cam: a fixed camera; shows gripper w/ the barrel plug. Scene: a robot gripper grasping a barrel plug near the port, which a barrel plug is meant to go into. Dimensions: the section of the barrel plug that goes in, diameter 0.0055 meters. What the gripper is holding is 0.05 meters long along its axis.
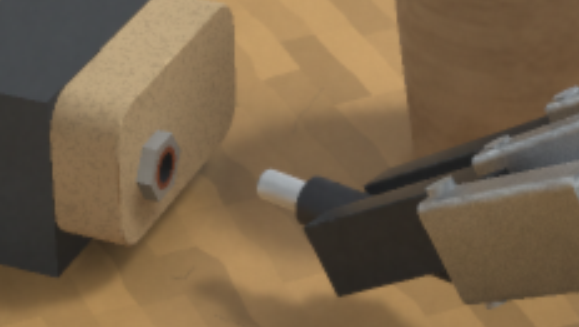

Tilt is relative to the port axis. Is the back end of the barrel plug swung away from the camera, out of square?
No
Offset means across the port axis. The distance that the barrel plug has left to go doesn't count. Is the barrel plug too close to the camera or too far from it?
Too far
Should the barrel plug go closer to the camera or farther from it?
Closer
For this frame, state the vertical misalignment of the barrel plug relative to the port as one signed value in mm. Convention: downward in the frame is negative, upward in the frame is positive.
+1.0 mm
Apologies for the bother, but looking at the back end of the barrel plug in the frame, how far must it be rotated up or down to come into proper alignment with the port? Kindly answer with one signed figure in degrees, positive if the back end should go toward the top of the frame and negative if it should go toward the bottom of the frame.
+7°
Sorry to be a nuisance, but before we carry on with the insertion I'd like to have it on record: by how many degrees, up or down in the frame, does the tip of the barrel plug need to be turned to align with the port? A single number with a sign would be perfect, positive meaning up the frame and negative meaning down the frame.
-7°
